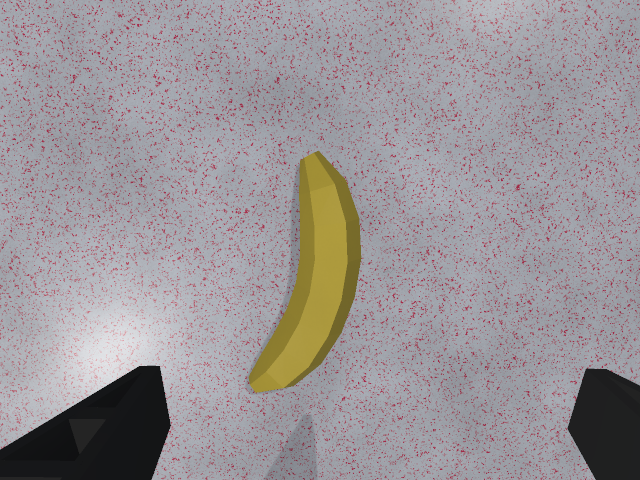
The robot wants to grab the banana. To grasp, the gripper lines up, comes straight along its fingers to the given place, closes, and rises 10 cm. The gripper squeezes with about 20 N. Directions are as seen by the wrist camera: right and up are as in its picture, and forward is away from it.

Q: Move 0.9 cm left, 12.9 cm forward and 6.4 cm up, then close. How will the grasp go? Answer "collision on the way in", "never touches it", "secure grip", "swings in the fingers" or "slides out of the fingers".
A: secure grip

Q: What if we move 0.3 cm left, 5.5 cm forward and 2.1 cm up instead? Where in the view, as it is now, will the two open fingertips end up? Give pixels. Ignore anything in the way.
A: [215, 277] and [468, 278]

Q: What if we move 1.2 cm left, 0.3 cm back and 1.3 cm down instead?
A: [104, 466] and [528, 470]

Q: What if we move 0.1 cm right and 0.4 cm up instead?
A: [168, 376] and [579, 379]

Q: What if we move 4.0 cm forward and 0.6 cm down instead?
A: [213, 367] and [496, 368]
